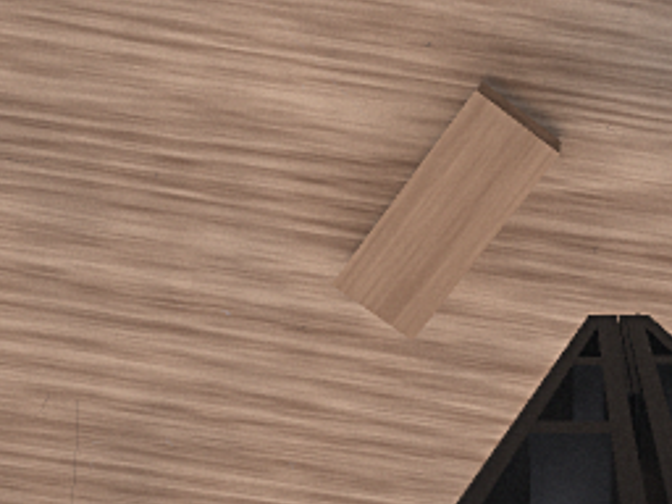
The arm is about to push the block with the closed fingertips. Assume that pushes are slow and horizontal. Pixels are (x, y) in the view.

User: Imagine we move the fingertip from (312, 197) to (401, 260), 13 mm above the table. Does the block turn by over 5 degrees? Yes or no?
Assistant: Yes
